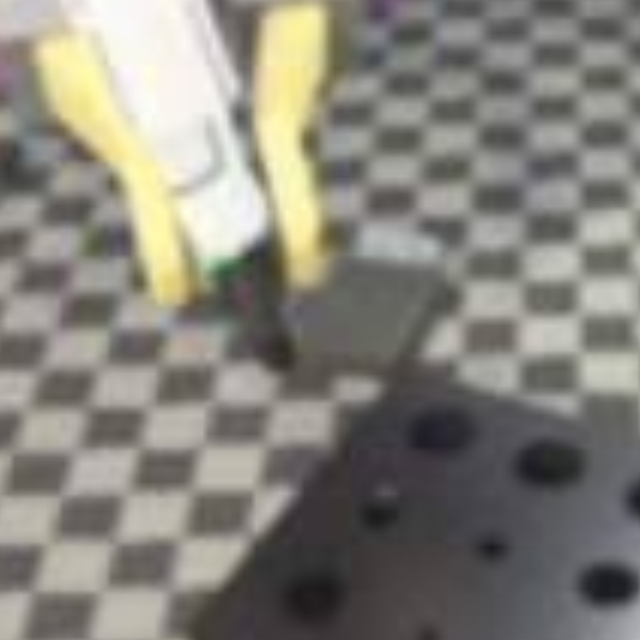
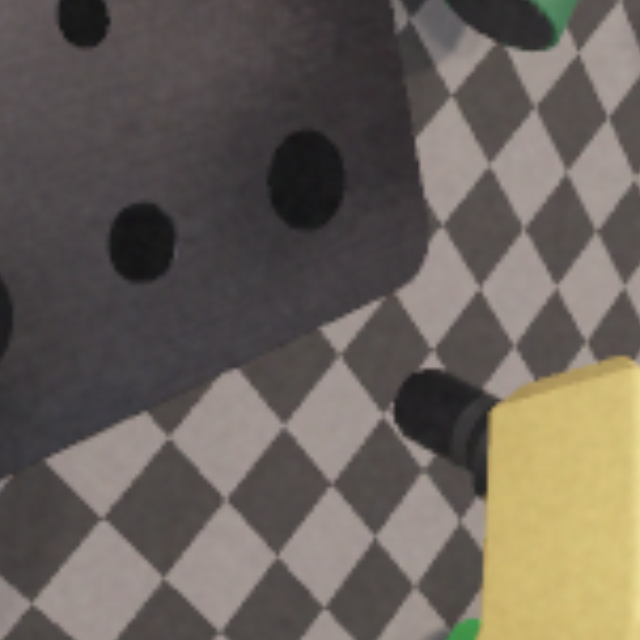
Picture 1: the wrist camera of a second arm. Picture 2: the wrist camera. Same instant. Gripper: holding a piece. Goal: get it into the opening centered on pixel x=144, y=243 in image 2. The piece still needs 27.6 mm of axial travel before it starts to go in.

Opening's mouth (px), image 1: (380, 510)
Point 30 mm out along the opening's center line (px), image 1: (353, 359)

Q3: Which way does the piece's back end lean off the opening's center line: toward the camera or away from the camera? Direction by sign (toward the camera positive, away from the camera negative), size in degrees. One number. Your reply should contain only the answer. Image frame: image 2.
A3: -5

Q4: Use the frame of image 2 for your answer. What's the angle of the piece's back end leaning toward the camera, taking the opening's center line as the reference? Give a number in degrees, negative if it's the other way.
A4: -5
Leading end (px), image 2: (416, 400)
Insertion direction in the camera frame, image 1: [0.02, 0.71, 0.70]
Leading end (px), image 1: (282, 363)
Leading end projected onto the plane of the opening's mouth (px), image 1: (312, 502)

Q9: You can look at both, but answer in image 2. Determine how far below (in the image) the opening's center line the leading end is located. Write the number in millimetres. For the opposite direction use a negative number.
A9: 7.5
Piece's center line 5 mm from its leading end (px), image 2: (463, 423)
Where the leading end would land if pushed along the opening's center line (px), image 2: (195, 344)
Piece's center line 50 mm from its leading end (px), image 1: (147, 30)
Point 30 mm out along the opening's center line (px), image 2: (393, 292)

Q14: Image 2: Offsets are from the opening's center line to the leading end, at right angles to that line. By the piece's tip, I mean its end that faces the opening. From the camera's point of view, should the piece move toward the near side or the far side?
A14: Toward the near side.

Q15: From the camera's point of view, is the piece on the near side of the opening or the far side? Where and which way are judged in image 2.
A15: The far side.
